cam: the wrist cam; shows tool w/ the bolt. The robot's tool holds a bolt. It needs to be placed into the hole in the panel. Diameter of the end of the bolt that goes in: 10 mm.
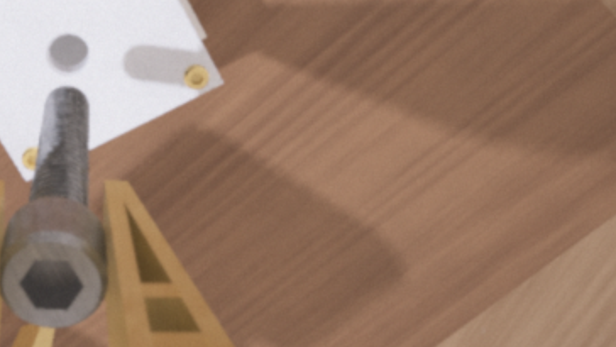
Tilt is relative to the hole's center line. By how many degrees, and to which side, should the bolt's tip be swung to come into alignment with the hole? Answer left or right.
2 degrees, left
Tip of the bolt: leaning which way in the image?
Right
